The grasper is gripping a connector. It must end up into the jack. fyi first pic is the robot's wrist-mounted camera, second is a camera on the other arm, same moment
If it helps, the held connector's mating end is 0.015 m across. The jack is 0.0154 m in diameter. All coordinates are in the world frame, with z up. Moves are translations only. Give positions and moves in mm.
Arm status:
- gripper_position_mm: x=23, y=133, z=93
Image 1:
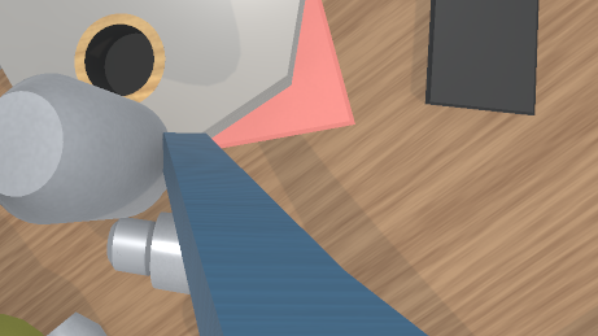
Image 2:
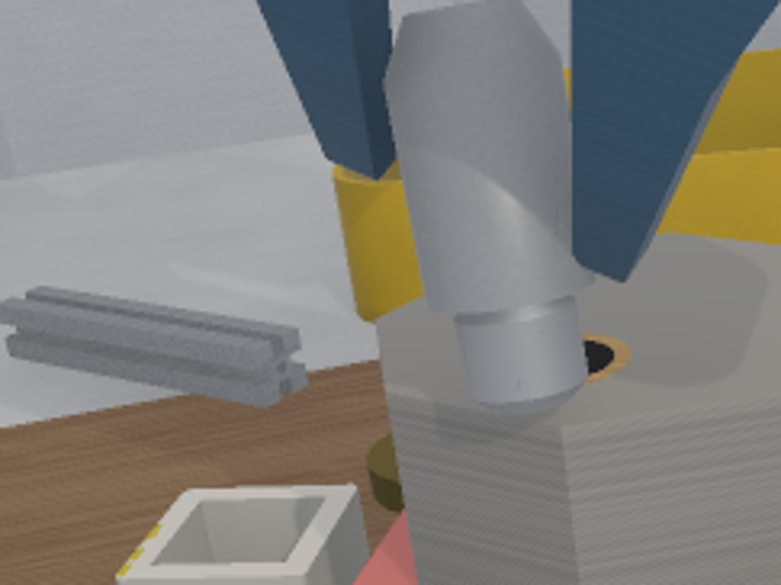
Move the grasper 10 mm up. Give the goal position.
x=23, y=133, z=103
